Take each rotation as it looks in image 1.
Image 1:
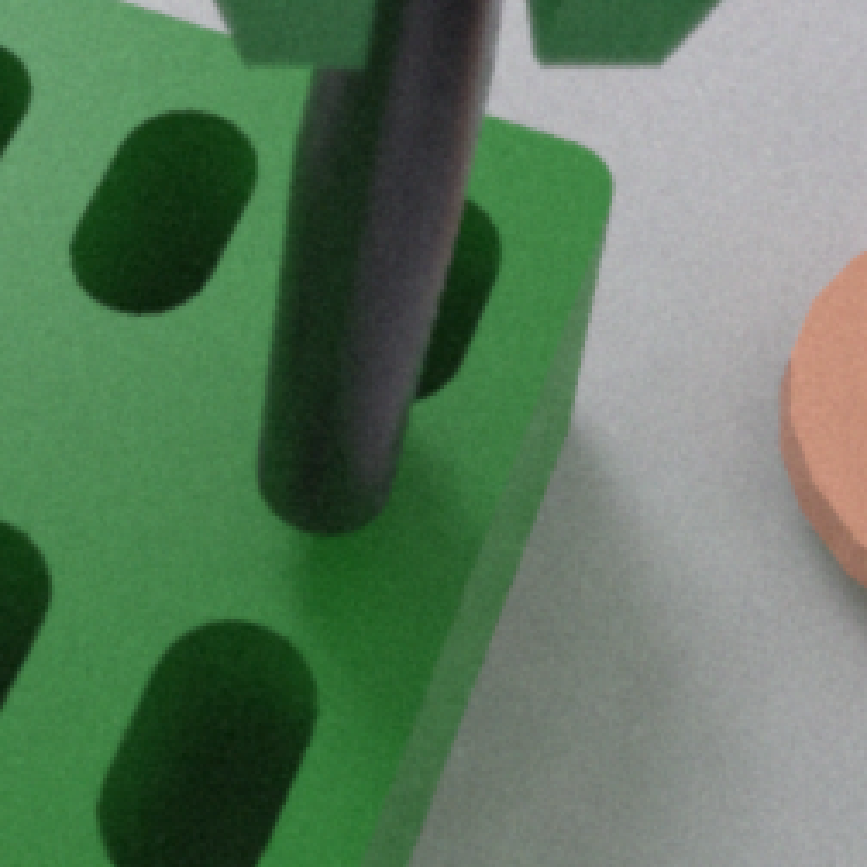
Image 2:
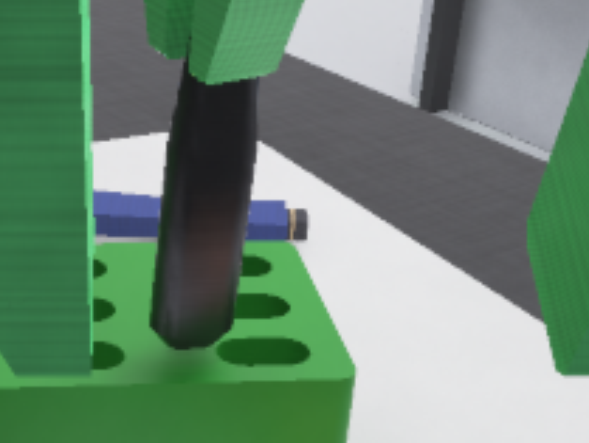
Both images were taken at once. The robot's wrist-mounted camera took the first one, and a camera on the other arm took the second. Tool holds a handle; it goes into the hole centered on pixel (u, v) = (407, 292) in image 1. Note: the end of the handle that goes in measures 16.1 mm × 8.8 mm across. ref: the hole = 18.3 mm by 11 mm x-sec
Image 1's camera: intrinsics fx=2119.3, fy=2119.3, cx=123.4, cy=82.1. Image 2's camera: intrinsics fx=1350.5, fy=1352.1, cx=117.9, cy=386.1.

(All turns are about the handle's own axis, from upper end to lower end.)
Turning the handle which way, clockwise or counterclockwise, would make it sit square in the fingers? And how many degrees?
16 degrees counterclockwise
